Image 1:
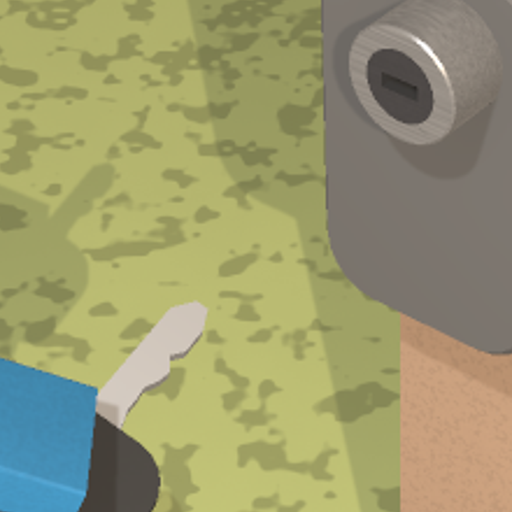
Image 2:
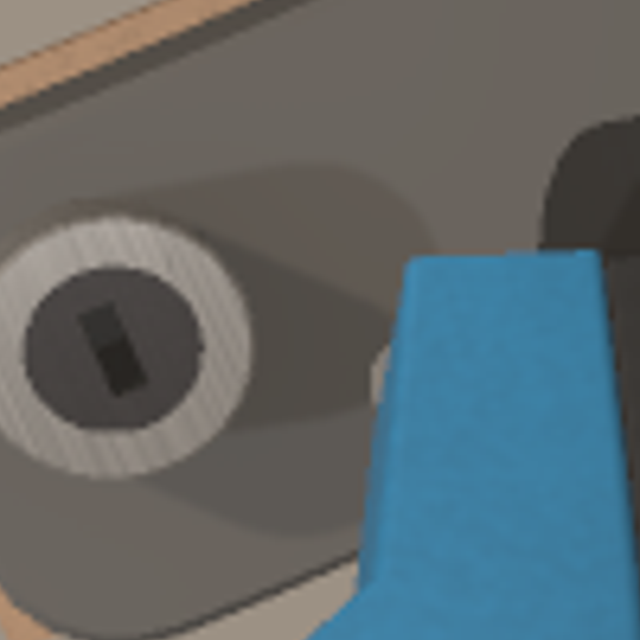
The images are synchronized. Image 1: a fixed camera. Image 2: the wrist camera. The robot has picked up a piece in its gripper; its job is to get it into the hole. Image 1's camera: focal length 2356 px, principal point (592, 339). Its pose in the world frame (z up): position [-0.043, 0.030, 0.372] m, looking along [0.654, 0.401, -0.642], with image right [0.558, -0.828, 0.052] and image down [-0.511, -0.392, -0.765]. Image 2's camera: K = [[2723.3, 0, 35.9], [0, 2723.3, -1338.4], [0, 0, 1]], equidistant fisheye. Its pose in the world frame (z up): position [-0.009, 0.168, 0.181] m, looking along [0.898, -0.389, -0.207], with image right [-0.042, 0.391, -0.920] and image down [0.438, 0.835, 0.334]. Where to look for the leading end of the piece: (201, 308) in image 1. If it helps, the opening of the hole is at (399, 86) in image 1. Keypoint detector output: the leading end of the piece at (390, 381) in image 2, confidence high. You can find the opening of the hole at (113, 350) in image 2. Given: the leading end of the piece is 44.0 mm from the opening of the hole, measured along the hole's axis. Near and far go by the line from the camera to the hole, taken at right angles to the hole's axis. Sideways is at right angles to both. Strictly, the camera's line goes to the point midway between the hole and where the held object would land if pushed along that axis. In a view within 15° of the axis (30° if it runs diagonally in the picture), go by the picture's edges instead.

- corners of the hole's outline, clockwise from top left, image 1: (381, 71), (418, 87), (418, 102), (381, 86)
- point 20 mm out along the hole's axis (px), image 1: (311, 150)
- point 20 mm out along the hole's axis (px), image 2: (136, 401)
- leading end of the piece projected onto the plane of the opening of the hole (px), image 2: (281, 274)
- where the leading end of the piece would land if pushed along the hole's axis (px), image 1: (401, 157)
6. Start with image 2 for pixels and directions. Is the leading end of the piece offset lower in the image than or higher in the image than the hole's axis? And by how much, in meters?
higher, 0.0051 m
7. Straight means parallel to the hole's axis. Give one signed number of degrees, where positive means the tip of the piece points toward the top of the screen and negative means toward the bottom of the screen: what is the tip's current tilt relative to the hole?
-8
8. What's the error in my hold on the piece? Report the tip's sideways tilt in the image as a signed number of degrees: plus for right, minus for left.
-14°
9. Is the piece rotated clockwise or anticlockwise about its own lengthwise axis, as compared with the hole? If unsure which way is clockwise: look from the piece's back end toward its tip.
clockwise
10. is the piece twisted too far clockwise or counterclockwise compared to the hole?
clockwise
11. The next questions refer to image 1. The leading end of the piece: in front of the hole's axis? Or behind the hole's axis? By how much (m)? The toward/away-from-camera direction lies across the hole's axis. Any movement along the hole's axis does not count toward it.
behind, 0.0092 m
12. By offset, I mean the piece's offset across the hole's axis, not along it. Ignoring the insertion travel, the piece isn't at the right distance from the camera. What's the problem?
It's too far from the camera.
